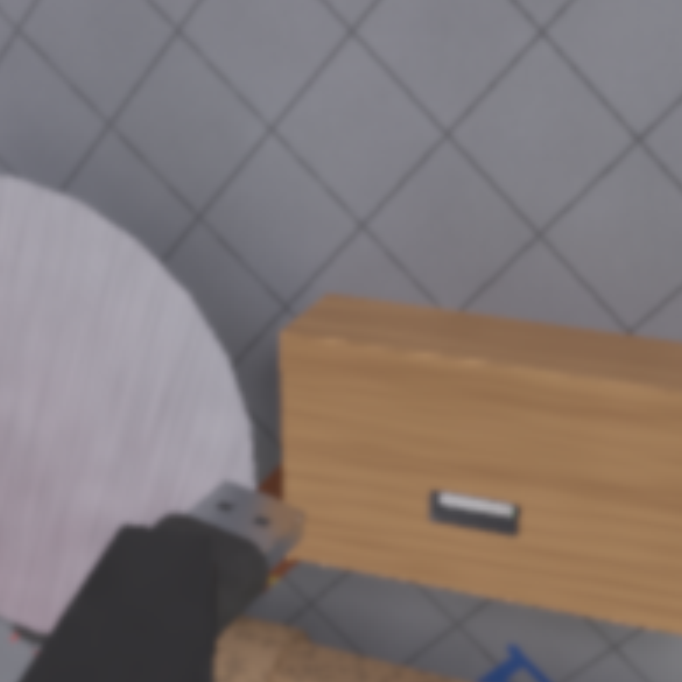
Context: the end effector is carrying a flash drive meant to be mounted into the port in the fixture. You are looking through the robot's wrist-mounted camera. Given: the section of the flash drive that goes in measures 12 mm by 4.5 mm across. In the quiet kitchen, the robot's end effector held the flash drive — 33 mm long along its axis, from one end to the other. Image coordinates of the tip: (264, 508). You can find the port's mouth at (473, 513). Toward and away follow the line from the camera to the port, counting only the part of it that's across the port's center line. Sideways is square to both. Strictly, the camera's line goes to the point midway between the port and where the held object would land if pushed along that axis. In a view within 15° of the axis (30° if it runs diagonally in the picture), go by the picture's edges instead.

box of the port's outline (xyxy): [428, 489, 521, 538]
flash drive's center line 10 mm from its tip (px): (224, 544)

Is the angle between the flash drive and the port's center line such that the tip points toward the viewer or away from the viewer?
toward
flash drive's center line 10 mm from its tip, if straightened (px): (231, 544)

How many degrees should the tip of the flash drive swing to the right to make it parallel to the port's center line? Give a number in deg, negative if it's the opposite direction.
-4

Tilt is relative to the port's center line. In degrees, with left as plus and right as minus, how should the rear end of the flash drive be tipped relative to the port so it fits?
-4°

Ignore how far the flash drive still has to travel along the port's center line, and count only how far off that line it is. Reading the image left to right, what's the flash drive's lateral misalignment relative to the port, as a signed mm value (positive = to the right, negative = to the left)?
-21.6 mm

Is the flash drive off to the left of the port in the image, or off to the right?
It's off to the left.
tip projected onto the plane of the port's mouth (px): (299, 471)
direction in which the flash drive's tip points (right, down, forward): [0.42, -0.48, 0.77]

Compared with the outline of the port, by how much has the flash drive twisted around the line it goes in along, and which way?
Clockwise, 9°.

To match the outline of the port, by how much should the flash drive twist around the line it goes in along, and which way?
Anticlockwise, 9°.

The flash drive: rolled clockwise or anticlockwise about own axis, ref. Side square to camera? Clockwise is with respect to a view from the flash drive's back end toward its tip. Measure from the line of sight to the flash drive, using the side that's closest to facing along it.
anticlockwise
